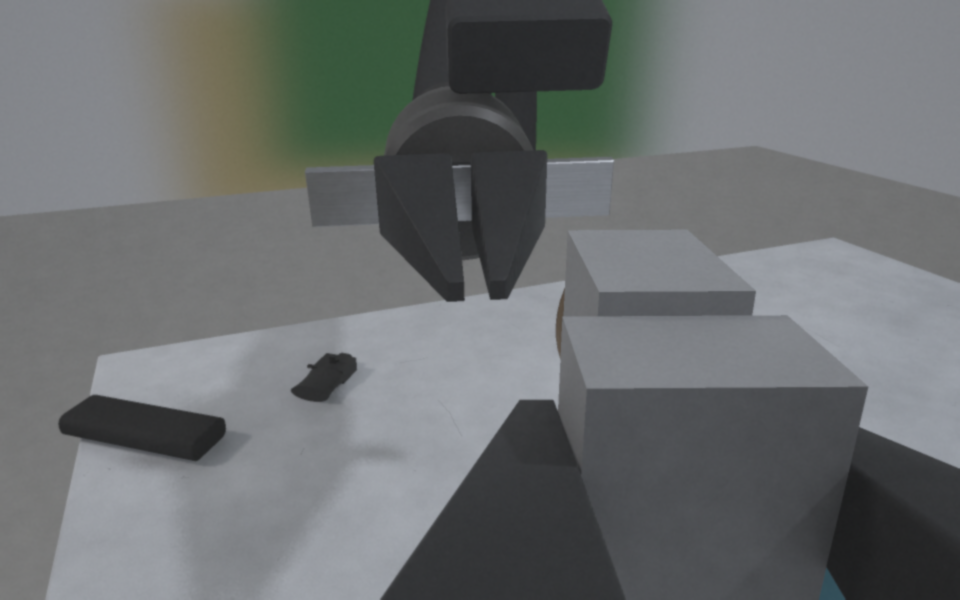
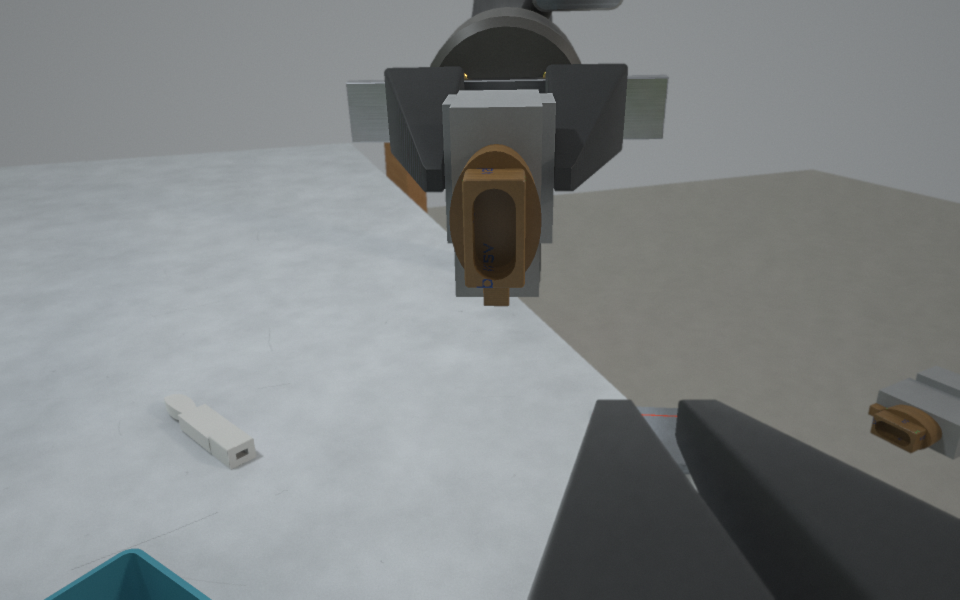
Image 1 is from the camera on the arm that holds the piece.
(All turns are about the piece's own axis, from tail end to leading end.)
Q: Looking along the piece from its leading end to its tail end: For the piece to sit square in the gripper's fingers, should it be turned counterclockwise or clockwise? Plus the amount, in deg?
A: 0°
